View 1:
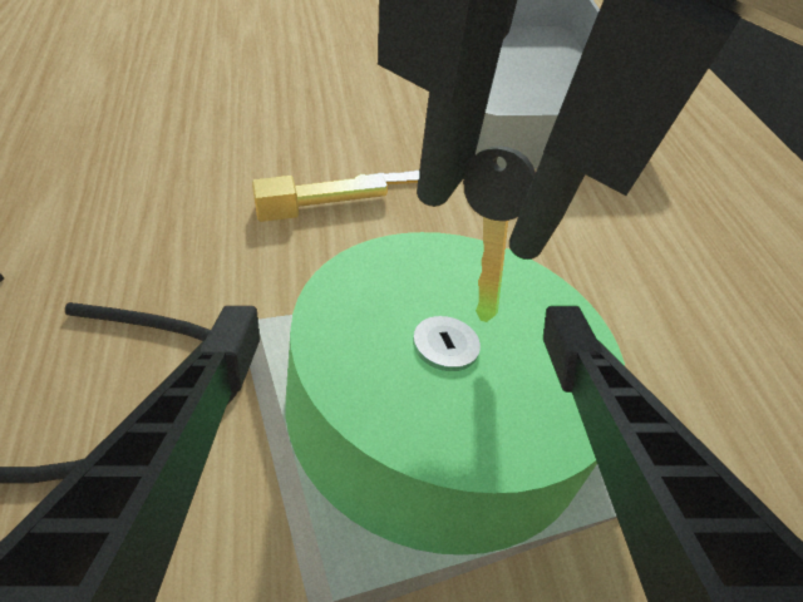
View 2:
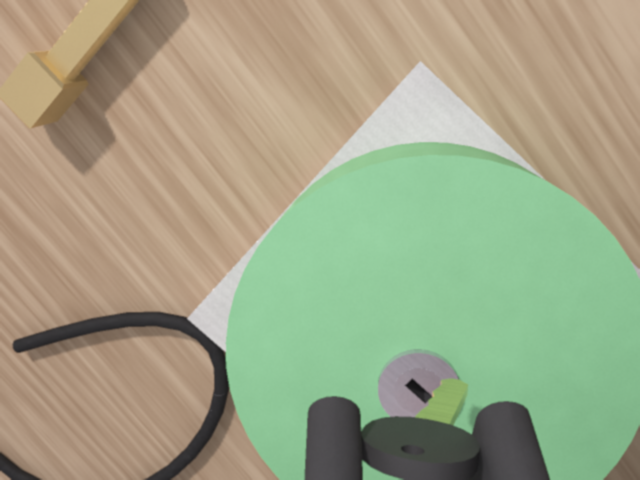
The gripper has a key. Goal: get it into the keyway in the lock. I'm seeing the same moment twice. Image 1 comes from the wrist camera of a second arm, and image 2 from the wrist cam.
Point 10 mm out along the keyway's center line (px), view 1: (454, 318)
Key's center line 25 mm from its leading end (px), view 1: (492, 246)
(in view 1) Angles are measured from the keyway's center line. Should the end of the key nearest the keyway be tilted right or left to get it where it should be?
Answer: left
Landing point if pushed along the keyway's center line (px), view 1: (478, 338)
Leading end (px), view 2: (454, 384)
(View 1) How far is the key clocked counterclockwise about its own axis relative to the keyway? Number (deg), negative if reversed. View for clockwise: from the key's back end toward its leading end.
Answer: 40.3
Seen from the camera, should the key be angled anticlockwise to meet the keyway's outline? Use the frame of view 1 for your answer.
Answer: No
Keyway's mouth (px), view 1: (447, 340)
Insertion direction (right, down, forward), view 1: [-0.17, 0.71, 0.68]
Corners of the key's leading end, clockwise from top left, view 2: (450, 378), (459, 379), (458, 389), (449, 388)
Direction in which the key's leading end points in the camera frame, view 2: [0.35, -0.04, 0.94]
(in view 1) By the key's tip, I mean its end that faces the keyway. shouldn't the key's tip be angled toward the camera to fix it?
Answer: no
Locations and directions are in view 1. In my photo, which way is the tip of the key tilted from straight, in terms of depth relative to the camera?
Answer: Toward the camera
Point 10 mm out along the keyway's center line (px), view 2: (420, 410)
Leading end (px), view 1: (485, 319)
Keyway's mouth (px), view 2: (418, 391)
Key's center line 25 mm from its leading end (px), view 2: (437, 414)
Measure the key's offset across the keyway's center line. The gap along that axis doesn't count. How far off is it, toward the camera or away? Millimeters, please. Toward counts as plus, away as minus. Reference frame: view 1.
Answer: -5 mm
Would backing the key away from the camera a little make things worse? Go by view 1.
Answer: Yes
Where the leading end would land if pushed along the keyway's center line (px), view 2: (451, 368)
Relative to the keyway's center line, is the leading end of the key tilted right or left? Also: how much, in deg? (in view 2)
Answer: 11.9° right
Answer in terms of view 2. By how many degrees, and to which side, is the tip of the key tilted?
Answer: 11.9° to the right
